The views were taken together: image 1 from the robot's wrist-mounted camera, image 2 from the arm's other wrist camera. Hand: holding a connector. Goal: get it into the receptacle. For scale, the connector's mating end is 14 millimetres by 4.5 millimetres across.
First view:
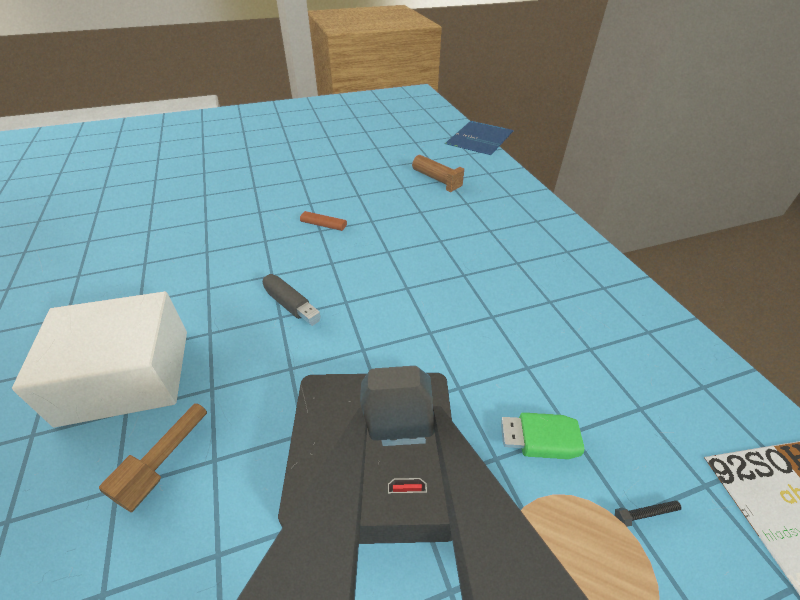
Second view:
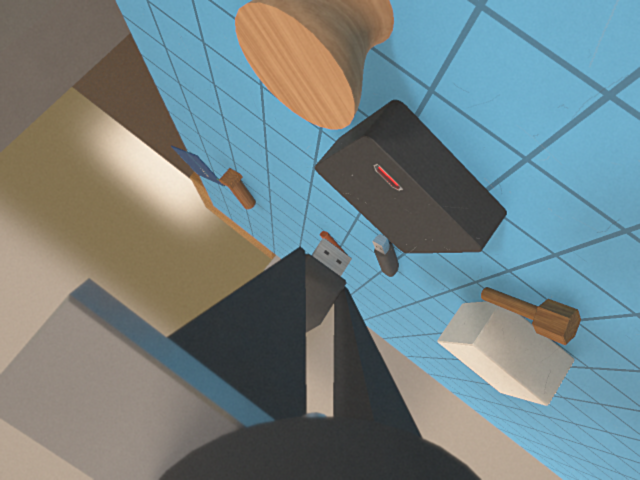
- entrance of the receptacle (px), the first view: [407, 485]
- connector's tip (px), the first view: [404, 438]
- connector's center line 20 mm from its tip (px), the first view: [398, 405]
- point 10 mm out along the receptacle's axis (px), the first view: [407, 474]
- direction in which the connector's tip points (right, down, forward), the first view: [0.09, 0.71, 0.70]
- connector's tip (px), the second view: [336, 248]
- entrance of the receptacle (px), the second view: [387, 177]
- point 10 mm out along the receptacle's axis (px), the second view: [373, 195]
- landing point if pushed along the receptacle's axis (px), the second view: [390, 180]
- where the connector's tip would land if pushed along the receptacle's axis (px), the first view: [402, 485]
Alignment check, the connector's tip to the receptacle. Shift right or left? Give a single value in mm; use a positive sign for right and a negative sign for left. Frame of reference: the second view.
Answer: -1.6
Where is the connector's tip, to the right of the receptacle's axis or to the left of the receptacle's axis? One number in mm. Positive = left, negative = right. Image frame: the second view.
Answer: -1.6
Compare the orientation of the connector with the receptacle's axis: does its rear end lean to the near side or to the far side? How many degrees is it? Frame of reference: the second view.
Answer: 1° to the far side
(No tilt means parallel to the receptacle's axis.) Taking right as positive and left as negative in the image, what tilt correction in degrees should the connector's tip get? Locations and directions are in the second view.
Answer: 5°
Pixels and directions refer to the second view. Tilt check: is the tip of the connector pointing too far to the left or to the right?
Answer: left
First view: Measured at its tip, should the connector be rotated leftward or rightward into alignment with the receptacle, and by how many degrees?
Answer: Leftward, 5°
